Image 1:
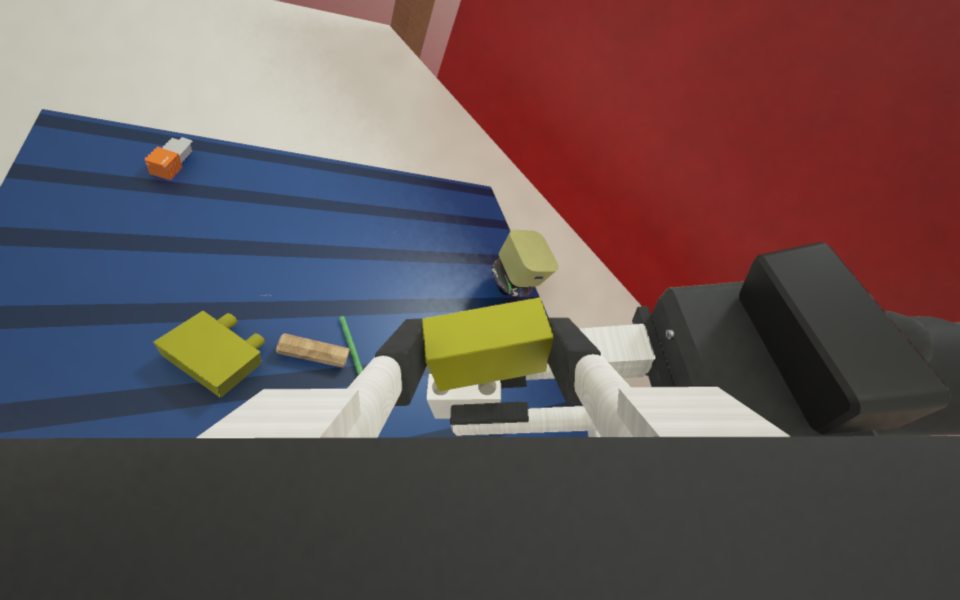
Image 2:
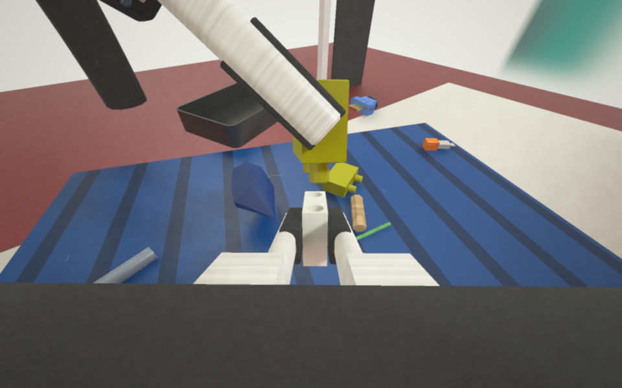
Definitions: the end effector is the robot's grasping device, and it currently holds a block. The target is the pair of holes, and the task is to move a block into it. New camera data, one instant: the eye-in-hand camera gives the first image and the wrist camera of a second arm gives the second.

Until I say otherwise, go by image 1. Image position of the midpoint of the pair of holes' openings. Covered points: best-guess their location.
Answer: [464, 386]
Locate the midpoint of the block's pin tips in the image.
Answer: [489, 372]
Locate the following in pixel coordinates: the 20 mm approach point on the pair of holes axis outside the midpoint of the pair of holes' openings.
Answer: [461, 369]
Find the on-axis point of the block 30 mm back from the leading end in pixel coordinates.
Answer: [486, 340]
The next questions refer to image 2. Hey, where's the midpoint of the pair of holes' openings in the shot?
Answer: [315, 200]
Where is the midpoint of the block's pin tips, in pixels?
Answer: [314, 176]
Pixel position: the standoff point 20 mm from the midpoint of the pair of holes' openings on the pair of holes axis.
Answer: [315, 166]
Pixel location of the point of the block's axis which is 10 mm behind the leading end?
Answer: [314, 156]
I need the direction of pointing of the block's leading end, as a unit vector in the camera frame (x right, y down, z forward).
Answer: [0.01, 0.96, 0.28]
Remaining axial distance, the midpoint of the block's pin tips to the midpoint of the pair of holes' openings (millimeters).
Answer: 17.4 mm
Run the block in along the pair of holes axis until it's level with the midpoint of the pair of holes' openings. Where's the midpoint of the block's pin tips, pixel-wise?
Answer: [314, 209]
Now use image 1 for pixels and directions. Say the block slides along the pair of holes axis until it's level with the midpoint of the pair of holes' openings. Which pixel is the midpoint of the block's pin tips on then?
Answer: [489, 386]
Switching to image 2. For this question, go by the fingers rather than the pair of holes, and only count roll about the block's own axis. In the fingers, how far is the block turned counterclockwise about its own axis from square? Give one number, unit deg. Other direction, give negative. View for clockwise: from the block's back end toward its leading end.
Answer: 10
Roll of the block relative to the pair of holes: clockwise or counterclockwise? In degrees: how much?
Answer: Counterclockwise, 10°
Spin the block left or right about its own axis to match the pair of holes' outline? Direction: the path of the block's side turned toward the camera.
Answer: Left
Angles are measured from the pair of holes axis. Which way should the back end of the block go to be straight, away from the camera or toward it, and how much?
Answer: Toward the camera, 2 degrees.
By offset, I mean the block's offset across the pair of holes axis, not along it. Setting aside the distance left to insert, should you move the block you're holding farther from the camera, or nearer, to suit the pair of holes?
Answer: Farther
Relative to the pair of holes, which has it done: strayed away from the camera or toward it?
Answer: toward
